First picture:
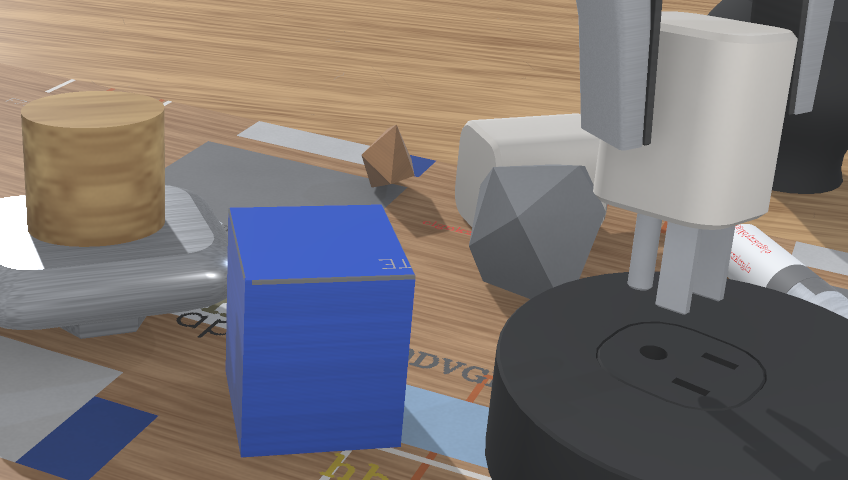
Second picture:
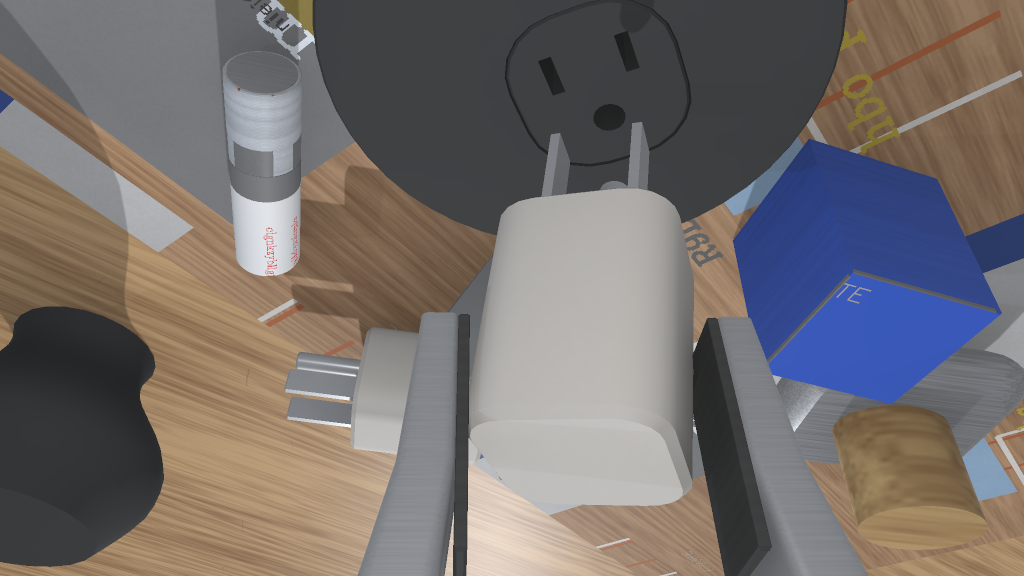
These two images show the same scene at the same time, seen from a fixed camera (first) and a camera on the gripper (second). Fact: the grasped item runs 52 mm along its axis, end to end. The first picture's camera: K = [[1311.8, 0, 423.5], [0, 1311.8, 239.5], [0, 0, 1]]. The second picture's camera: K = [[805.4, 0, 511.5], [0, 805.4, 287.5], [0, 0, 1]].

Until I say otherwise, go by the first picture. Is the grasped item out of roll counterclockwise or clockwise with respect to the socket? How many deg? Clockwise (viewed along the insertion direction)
5.4° clockwise
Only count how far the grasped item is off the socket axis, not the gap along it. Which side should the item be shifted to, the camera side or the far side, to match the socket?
The camera side, 3 mm.
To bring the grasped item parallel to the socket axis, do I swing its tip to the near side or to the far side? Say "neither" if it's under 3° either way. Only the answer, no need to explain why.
far side
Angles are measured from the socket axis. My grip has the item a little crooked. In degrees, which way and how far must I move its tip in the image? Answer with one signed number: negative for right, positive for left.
1.7°
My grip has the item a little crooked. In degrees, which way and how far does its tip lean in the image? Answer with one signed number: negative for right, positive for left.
-1.7°
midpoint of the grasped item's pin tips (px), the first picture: (665, 295)
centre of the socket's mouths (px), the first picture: (681, 363)
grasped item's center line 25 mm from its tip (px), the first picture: (685, 167)
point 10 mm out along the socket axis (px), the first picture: (689, 317)
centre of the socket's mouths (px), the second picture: (598, 89)
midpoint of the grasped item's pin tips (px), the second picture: (607, 164)
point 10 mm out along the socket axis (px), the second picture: (600, 126)
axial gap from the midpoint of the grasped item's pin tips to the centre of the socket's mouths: 12 mm
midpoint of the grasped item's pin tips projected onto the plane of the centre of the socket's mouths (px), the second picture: (604, 118)
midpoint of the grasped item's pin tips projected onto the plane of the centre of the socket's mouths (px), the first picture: (655, 351)
